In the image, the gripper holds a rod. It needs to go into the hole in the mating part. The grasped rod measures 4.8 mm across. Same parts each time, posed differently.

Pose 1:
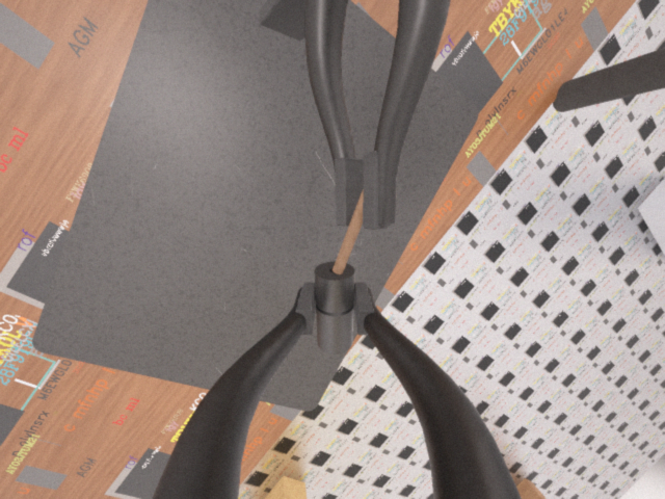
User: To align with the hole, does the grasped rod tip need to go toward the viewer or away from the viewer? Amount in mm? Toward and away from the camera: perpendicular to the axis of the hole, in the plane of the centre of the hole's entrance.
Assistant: 2.6 mm away
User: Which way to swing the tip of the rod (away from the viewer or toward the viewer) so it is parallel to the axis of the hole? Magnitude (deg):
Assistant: 3.8 degrees toward
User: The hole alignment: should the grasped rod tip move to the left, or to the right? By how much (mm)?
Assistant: 1.3 mm left
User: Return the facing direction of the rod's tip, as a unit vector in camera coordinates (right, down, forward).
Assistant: [-0.30, 0.85, 0.44]

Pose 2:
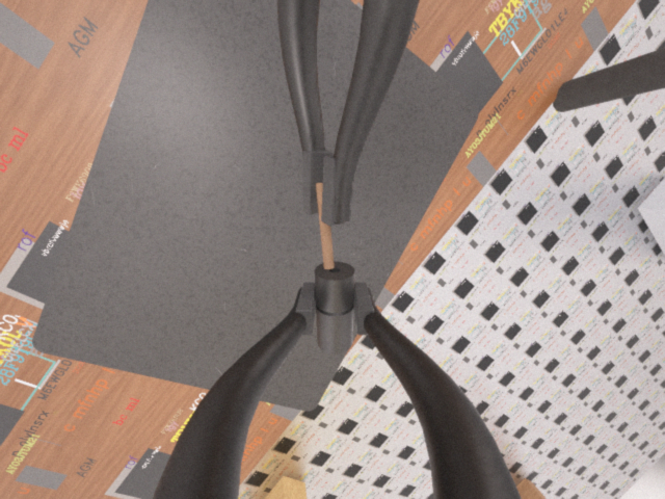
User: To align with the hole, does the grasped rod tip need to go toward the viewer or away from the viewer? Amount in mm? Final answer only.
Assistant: 1.6 mm toward
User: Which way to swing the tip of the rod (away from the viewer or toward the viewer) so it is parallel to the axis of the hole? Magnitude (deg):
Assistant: 9.3 degrees away
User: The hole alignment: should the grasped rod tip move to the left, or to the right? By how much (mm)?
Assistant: 2.6 mm right
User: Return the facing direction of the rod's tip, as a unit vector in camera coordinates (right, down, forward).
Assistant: [0.09, 0.97, 0.24]
